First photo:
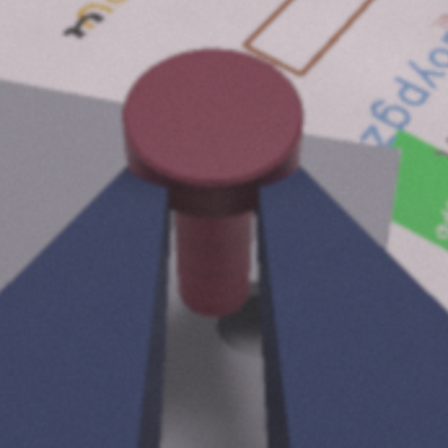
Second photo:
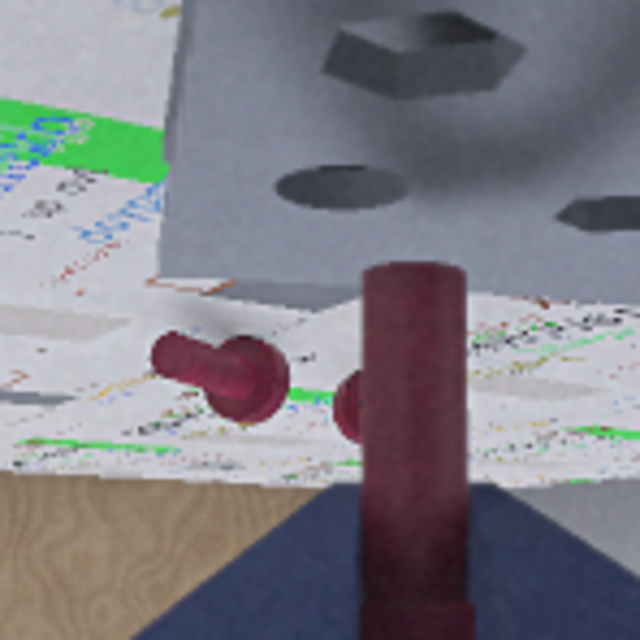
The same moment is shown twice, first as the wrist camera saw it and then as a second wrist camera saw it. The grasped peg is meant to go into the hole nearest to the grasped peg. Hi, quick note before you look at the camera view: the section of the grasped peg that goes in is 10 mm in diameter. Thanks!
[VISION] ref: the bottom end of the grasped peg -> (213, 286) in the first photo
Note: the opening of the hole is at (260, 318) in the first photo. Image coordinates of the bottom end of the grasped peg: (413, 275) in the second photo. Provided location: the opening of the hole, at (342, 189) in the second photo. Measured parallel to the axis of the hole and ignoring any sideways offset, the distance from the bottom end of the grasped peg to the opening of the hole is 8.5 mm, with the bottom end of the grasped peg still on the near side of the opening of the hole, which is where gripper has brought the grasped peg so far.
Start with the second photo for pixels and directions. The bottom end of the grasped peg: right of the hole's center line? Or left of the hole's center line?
right

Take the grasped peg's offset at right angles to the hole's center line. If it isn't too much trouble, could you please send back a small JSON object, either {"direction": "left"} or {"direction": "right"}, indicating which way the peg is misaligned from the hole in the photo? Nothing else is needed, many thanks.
{"direction": "right"}

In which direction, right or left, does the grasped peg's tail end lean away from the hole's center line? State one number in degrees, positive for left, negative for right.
0

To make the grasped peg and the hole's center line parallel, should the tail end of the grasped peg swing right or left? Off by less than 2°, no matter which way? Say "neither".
neither

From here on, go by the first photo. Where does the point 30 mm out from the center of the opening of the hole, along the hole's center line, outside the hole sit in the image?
(268, 197)

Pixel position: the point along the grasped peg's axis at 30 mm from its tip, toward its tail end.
(213, 152)

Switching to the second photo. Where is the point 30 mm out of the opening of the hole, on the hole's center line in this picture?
(341, 501)

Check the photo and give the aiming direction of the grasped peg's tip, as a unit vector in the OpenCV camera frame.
[0.00, -1.00, 0.03]

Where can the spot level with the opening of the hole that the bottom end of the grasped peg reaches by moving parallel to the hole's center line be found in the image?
(413, 190)

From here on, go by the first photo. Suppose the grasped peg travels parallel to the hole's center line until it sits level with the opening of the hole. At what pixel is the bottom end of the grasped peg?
(213, 316)
